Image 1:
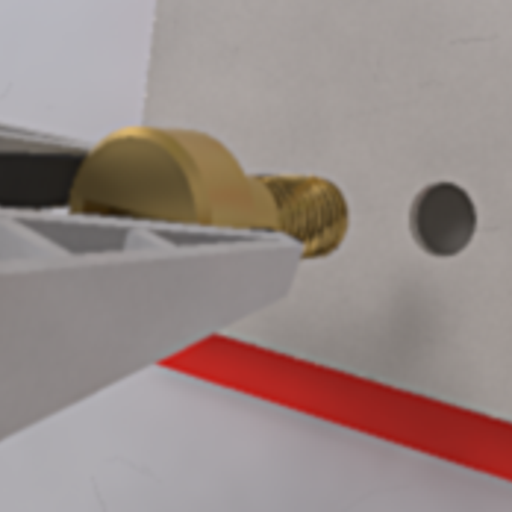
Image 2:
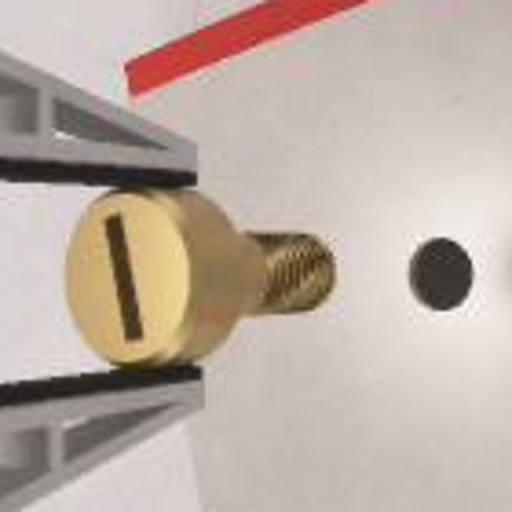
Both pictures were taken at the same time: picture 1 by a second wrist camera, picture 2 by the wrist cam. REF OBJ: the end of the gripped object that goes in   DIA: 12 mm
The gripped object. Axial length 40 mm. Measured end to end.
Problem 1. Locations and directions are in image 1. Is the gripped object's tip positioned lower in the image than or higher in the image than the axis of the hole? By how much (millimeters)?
higher, 1 mm
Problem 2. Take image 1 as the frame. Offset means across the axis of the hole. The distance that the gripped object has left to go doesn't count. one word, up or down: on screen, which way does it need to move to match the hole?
down
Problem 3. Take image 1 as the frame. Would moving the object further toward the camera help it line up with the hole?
No
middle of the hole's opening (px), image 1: (441, 219)
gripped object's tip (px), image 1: (316, 217)
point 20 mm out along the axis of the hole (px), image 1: (382, 221)
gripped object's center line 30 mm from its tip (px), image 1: (182, 221)
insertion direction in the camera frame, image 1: [0.58, -0.08, 0.81]
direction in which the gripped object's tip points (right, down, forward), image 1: [0.58, -0.08, 0.81]
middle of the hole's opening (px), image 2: (440, 274)
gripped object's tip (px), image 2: (304, 272)
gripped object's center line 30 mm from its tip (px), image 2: (174, 276)
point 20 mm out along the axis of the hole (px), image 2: (384, 276)
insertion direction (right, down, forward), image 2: [0.58, -0.08, 0.81]
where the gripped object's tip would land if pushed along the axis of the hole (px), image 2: (432, 269)
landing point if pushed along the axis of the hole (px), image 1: (449, 212)
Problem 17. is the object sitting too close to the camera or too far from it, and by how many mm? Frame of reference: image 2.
too far from the camera, 2 mm
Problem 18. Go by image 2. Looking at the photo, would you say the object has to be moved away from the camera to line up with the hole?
No
